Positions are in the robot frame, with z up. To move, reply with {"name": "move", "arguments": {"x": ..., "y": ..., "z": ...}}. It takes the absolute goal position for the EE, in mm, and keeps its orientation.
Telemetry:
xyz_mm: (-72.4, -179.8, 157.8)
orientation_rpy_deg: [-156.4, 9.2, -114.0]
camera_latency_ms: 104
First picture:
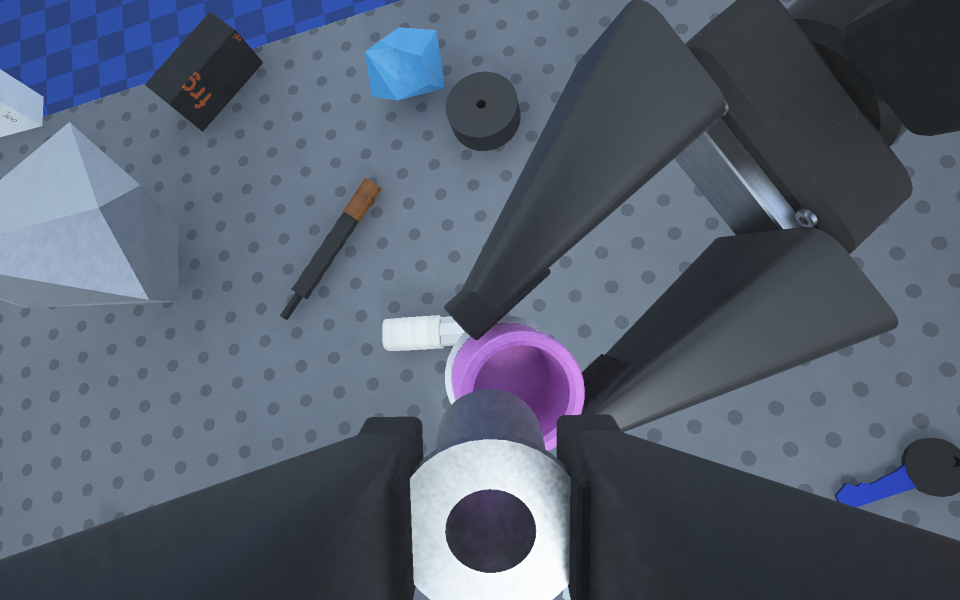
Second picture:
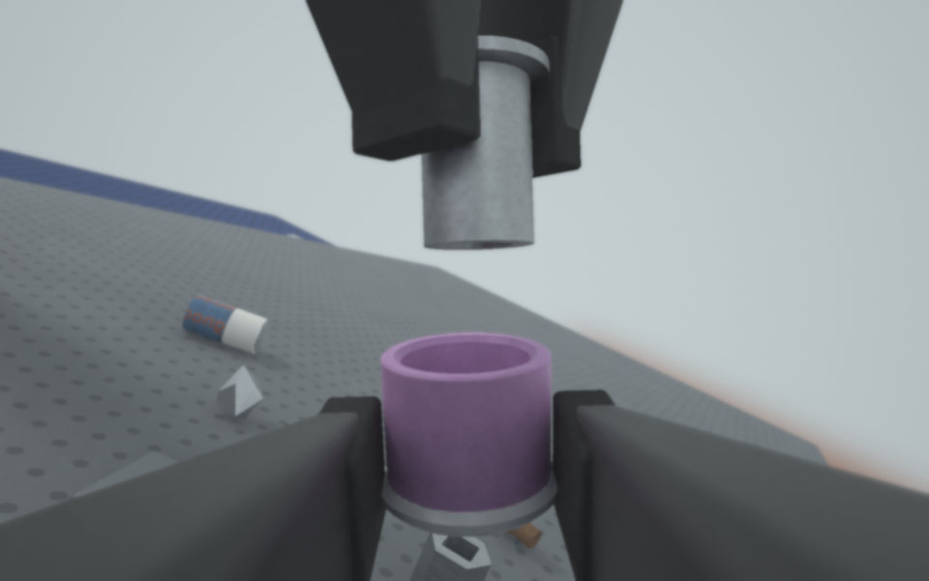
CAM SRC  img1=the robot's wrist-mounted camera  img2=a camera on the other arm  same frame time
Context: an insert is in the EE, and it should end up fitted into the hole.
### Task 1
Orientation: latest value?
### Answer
[-156.4, 9.2, -114.0]
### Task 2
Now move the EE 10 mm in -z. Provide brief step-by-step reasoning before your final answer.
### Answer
Now at (-72.4, -179.8, 157.8)
Move by (0.0, 0.0, -10.0)
x: -72.4 + 0.0 = -72.4
y: -179.8 + 0.0 = -179.8
z: 157.8 - 10.0 = 147.8
Final answer: {"name": "move", "arguments": {"x": -72.4, "y": -179.8, "z": 147.8}}
